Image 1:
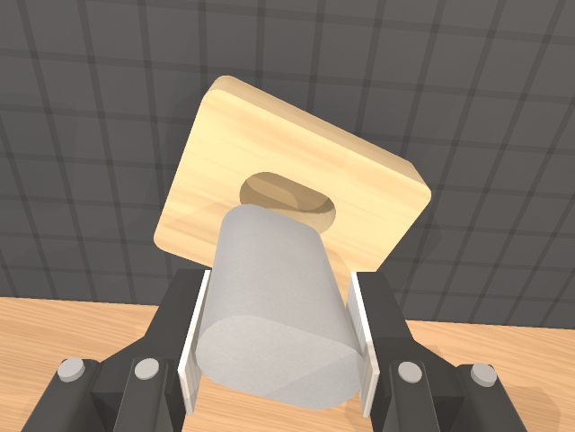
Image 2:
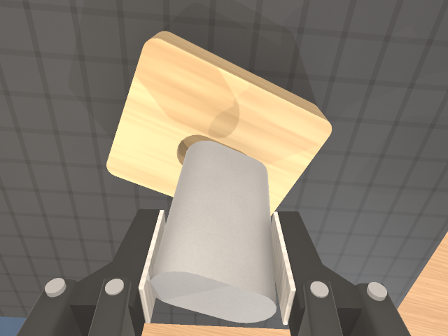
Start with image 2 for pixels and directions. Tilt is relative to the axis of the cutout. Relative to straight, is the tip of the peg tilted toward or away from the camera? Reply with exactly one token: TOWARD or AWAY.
TOWARD
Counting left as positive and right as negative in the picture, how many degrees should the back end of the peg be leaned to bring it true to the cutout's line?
-4°
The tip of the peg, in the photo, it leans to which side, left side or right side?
right
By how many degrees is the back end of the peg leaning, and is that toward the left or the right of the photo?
4°, toward the left.
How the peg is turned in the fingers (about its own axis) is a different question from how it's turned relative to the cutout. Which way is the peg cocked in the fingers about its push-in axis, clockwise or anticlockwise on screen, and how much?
clockwise, 24°
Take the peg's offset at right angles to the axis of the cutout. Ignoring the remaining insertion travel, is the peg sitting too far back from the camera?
No.
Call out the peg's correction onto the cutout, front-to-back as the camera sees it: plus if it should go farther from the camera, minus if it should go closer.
+6 mm
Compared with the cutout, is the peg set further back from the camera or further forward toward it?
Further forward
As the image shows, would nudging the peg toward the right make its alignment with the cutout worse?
Yes
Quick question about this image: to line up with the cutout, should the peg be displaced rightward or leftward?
It should be displaced leftward.
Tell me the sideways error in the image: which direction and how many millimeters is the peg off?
Right, 6 mm
